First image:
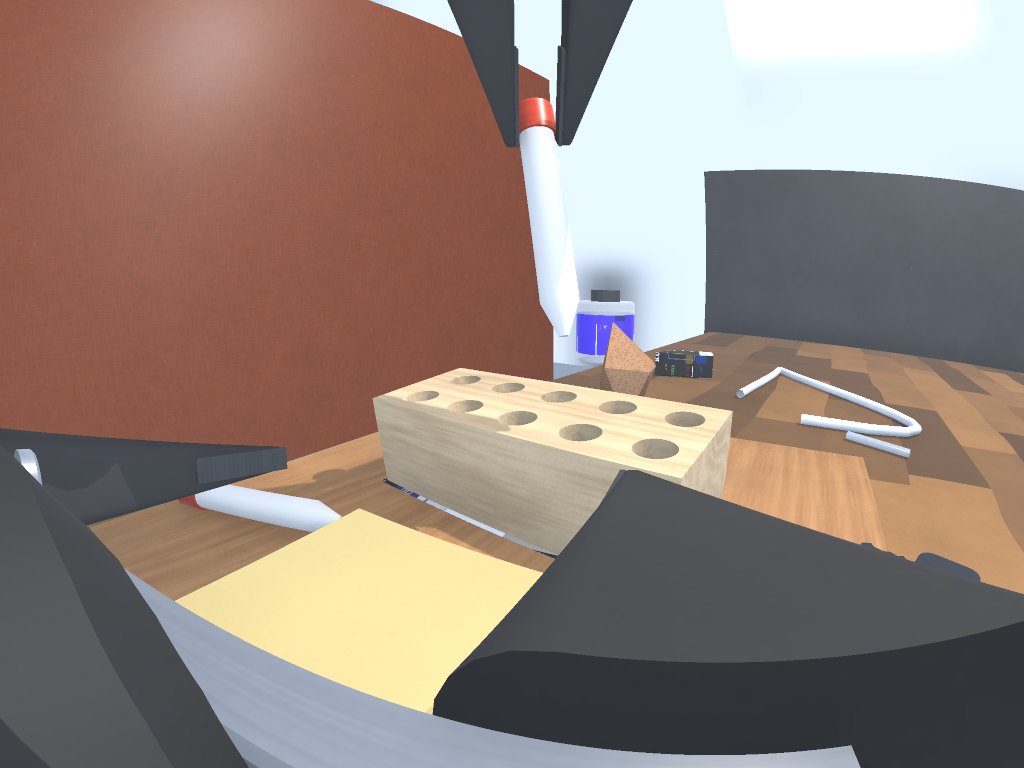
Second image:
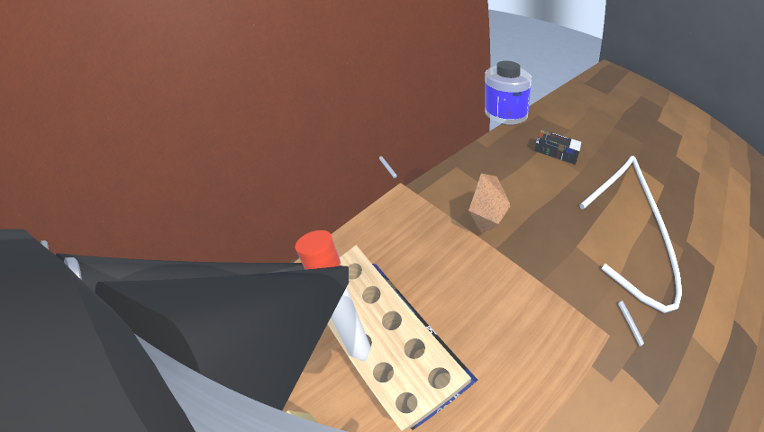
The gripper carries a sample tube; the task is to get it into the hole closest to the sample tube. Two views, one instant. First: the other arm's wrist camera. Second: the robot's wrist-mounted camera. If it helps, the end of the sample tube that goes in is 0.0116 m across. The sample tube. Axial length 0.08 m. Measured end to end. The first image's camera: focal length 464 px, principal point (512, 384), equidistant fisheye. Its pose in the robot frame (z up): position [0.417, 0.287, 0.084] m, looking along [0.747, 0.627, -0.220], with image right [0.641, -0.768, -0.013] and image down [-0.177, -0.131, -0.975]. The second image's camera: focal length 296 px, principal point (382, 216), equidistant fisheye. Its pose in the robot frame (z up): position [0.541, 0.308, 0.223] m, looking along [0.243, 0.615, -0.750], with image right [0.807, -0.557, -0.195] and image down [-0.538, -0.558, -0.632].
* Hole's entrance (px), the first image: (580, 432)
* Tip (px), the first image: (564, 336)
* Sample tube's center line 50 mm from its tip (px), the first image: (543, 182)
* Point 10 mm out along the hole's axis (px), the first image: (579, 400)
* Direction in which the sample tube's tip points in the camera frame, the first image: [0.10, 0.99, -0.08]
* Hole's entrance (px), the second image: (383, 372)
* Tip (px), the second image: (364, 359)
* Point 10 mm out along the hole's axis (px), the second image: (378, 370)
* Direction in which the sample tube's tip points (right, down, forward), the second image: [0.19, 0.84, 0.51]
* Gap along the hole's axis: 28.7 mm
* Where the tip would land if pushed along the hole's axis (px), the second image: (379, 366)
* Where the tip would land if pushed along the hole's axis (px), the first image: (567, 428)

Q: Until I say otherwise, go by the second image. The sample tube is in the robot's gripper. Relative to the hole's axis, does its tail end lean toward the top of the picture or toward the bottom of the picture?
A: Up

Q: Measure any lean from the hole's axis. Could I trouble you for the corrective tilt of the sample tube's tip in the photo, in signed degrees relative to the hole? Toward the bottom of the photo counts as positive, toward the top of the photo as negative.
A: -21°

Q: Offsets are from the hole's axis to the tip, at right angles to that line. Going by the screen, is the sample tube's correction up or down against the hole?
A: The correction is down on the screen.

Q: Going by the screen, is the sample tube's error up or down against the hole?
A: The error is up on the screen.

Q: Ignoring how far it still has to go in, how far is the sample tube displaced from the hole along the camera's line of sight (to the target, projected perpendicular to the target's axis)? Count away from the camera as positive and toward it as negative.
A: +4.0 mm

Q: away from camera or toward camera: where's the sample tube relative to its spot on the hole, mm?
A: away from camera, 4.0 mm

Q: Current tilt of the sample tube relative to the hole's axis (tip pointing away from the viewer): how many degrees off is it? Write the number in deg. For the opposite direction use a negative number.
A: -6

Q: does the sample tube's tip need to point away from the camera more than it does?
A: yes

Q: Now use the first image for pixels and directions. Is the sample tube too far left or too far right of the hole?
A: left

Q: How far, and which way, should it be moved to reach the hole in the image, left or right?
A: 3.8 mm right
